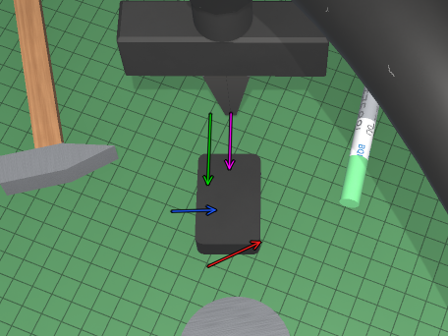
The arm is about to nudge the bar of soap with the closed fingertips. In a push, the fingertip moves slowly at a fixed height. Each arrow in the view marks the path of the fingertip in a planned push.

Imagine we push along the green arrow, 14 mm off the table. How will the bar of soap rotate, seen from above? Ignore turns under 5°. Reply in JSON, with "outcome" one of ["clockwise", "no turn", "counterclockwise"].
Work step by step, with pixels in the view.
The push goes from [210, 114] to [207, 184].
In the view, it goes mostly down.
The center of mass is at [228, 203].
The push's line passes left of the center of mass.
Pushing down, left of the center of mass, turns it counterclockwise.
Answer: {"outcome": "counterclockwise"}
